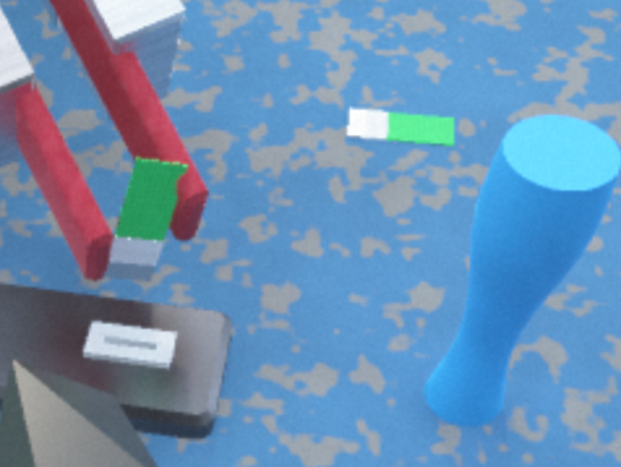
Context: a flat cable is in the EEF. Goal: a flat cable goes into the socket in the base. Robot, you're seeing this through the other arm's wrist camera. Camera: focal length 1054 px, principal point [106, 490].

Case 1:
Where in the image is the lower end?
[126, 278]
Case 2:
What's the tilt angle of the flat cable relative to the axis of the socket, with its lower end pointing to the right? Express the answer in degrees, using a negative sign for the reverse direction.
-16
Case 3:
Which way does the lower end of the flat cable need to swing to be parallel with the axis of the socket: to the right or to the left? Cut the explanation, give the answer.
Right
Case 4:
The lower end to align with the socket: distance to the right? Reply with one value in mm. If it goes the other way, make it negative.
0
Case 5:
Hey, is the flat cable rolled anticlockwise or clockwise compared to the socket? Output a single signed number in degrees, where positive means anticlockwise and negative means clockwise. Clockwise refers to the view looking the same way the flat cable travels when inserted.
23
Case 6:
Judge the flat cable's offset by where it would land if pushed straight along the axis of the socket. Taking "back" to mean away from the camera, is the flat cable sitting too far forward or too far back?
too far back
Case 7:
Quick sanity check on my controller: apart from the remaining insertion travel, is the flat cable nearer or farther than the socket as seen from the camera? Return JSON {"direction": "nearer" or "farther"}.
{"direction": "farther"}
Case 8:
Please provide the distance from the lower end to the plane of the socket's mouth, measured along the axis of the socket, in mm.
12 mm
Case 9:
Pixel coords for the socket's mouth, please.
[130, 342]
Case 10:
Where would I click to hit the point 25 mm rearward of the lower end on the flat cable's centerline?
[158, 173]
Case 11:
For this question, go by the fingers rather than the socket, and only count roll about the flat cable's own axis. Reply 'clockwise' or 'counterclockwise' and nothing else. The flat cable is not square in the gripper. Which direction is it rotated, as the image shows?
clockwise
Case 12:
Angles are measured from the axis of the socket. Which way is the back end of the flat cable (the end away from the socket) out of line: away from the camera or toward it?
Away from the camera
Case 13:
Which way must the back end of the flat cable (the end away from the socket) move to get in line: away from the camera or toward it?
Toward it
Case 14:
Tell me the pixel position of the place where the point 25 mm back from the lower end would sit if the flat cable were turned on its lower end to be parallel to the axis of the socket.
[124, 186]
